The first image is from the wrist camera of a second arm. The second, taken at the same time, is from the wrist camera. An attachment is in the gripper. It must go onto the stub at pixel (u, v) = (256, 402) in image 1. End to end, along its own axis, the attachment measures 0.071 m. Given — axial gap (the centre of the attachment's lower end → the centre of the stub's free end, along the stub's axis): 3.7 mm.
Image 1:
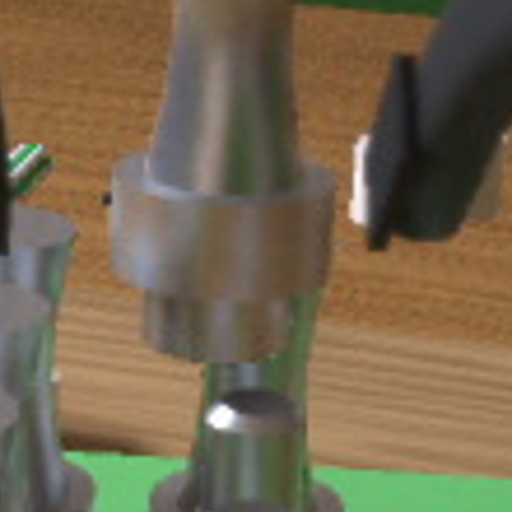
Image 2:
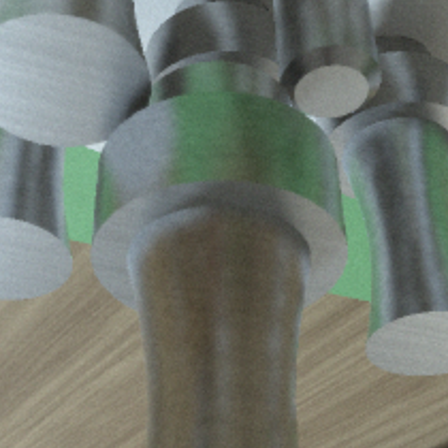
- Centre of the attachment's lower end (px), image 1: (214,339)
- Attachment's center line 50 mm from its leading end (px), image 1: (234,4)
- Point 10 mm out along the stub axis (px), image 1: (261,336)
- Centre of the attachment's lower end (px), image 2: (216,115)
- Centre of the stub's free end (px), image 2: (331,92)
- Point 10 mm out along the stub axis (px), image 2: (337,143)
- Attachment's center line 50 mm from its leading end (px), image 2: (221,440)
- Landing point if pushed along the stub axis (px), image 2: (215,97)
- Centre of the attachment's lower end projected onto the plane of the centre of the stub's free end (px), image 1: (213,362)
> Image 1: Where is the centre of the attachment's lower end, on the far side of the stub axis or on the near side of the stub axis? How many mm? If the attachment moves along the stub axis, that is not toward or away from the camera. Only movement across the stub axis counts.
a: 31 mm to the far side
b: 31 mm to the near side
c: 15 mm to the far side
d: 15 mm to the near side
c
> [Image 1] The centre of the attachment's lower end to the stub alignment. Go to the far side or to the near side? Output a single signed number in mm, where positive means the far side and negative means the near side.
-15
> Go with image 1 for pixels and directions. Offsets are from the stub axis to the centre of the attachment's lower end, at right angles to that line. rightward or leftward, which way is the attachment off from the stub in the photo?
leftward
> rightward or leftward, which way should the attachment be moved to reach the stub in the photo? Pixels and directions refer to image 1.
rightward
